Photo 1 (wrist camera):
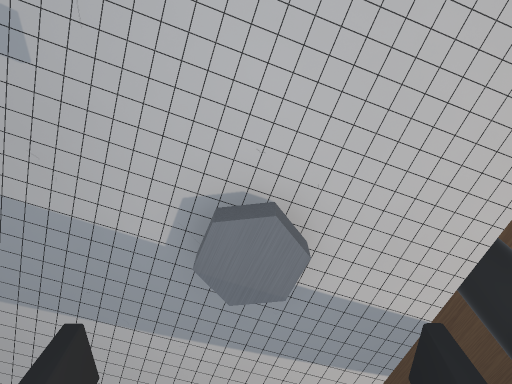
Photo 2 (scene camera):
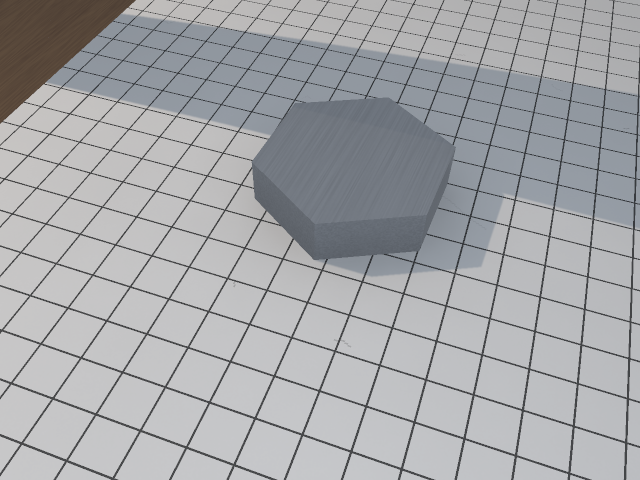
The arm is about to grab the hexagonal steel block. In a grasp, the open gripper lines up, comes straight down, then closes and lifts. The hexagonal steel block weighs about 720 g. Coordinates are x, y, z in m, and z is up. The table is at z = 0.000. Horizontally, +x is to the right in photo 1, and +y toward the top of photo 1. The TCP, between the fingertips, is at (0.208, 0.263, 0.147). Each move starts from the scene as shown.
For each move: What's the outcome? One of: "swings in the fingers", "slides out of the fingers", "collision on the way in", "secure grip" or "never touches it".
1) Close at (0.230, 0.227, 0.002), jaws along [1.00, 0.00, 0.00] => collision on the way in
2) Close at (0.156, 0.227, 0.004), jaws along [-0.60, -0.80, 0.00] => never touches it
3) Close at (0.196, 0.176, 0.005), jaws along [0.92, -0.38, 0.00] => secure grip
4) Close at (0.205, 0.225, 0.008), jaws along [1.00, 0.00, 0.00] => slides out of the fingers
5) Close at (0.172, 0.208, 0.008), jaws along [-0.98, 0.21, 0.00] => collision on the way in
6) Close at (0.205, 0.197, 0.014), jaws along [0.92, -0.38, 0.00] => secure grip
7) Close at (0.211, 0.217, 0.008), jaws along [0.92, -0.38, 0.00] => secure grip
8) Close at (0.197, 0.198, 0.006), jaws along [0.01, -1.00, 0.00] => secure grip
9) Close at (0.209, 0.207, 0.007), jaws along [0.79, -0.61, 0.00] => secure grip
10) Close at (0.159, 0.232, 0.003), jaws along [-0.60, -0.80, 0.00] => never touches it
